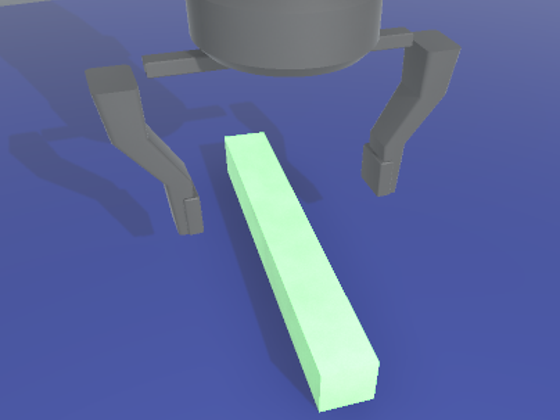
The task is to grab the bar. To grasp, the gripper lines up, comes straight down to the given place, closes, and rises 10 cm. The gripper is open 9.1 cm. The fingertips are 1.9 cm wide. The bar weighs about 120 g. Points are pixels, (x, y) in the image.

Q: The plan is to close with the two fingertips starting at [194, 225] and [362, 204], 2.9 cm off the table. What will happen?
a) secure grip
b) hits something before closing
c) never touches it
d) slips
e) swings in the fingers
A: c
